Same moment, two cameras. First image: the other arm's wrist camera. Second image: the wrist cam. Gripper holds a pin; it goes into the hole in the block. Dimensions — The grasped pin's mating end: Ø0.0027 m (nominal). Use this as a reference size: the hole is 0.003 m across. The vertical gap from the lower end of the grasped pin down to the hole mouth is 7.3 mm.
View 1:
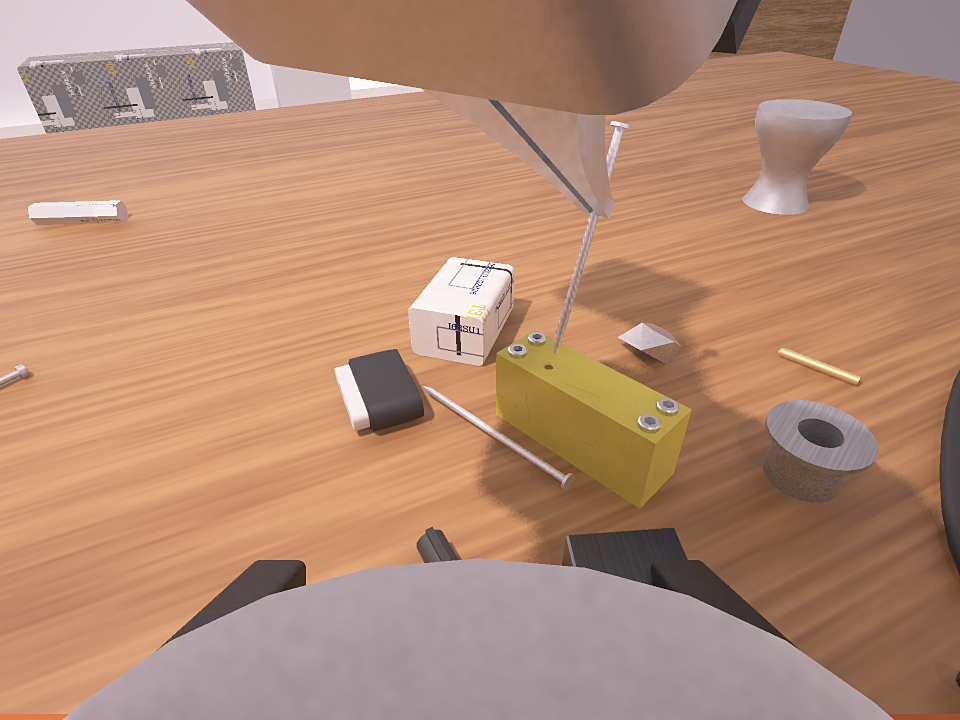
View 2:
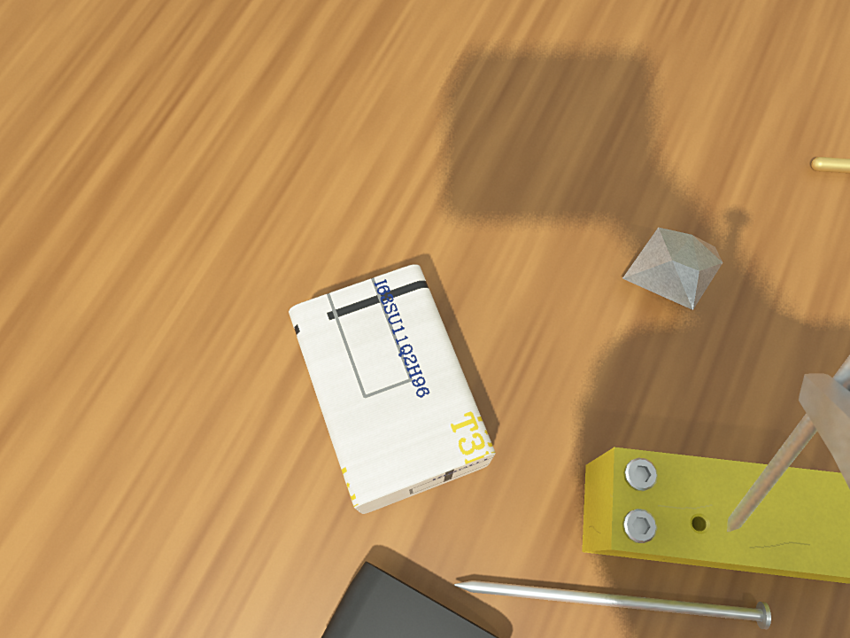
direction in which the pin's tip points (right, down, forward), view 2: [-0.01, 0.65, 0.76]
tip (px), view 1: [553, 354]
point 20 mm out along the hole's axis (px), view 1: [552, 316]
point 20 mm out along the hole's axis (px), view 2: [739, 517]
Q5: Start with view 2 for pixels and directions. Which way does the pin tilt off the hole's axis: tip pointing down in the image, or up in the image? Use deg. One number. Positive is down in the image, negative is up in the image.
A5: 21.3
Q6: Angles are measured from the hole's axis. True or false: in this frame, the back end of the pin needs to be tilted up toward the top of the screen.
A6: False
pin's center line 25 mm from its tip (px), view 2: [775, 469]
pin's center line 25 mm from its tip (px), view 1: [575, 281]
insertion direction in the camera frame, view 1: [0.01, 0.80, 0.60]
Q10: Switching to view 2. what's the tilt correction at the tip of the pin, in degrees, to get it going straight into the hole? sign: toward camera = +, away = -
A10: -3.3°
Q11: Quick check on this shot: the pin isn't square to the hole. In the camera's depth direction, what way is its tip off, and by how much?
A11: Toward the camera, 3.3°
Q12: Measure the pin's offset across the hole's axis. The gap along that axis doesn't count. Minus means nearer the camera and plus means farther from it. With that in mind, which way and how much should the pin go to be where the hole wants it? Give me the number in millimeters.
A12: -2.5 mm
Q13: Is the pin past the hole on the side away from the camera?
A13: Yes
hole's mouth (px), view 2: [699, 523]
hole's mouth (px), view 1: [548, 366]
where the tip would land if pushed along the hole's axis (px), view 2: [714, 532]
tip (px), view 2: [728, 531]
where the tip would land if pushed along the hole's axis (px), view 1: [552, 371]
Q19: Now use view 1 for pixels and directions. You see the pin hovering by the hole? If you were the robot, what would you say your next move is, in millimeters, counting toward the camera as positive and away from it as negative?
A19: -2.9 mm
